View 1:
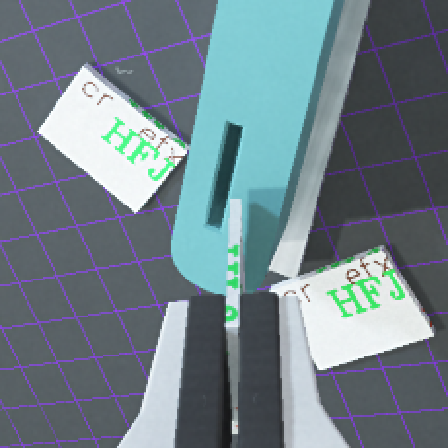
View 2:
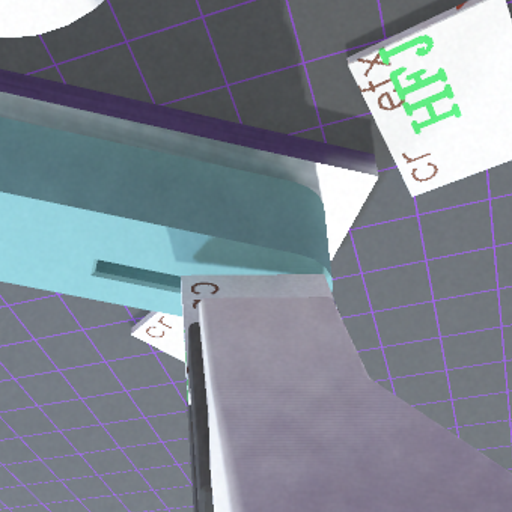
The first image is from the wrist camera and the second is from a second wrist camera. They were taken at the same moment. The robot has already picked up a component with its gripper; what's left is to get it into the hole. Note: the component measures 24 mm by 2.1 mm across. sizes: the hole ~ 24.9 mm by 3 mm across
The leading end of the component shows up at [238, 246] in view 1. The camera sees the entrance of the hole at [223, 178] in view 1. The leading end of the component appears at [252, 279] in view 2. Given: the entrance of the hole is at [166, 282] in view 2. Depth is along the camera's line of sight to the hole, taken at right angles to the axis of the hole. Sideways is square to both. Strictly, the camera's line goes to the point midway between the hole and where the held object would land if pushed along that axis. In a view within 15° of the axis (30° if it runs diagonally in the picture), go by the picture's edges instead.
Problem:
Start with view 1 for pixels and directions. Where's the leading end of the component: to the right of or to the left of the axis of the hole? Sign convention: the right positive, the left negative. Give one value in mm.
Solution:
+9.1
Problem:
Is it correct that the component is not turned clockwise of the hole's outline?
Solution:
Yes
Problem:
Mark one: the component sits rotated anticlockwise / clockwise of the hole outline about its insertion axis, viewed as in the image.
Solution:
anticlockwise
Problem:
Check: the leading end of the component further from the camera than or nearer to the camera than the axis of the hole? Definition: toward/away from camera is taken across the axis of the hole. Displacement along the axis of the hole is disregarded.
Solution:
Further
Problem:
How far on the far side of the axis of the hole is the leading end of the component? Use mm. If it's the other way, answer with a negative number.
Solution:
+11.6
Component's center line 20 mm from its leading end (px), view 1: [236, 324]
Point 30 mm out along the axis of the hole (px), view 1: [164, 276]
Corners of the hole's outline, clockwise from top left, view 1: [228, 123], [242, 128], [219, 231], [206, 226]
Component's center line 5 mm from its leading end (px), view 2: [255, 294]
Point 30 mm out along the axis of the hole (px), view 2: [154, 430]
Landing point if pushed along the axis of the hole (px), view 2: [251, 273]
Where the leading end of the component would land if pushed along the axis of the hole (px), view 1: [240, 242]
